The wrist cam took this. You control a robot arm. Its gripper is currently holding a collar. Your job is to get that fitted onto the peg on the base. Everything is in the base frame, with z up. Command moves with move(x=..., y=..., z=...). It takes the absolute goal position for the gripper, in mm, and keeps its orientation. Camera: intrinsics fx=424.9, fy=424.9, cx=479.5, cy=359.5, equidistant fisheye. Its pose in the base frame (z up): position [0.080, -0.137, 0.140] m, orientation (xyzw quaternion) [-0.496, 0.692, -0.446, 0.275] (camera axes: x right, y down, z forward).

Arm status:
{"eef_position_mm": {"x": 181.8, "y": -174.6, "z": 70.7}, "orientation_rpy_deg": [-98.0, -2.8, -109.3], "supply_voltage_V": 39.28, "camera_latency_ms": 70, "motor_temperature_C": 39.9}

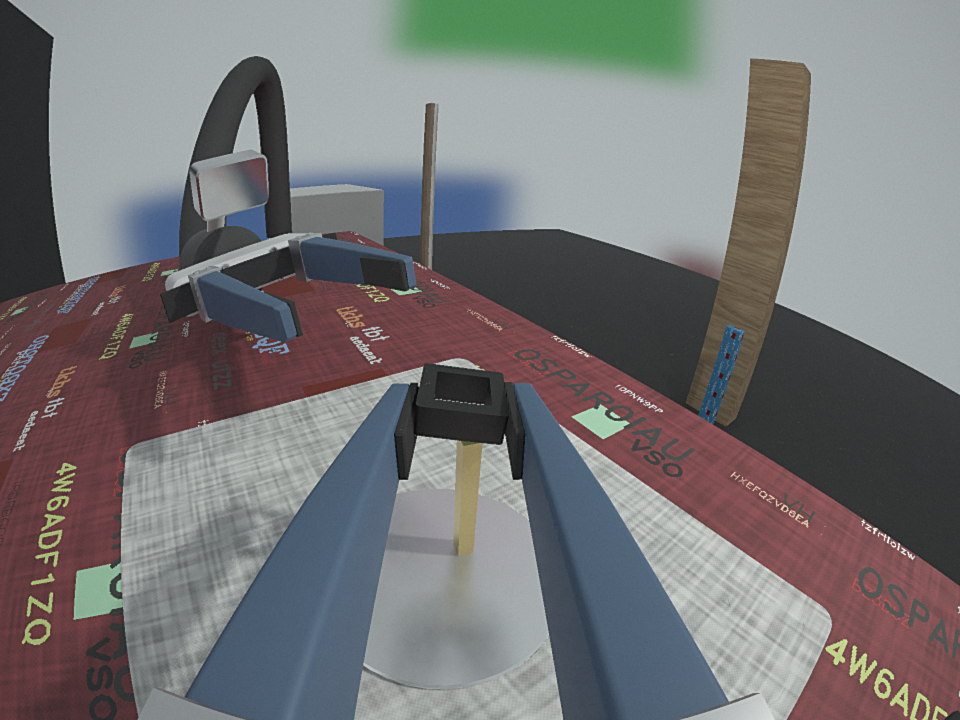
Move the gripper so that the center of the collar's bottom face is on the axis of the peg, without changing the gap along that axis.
move(x=183.4, y=-179.1, z=70.7)
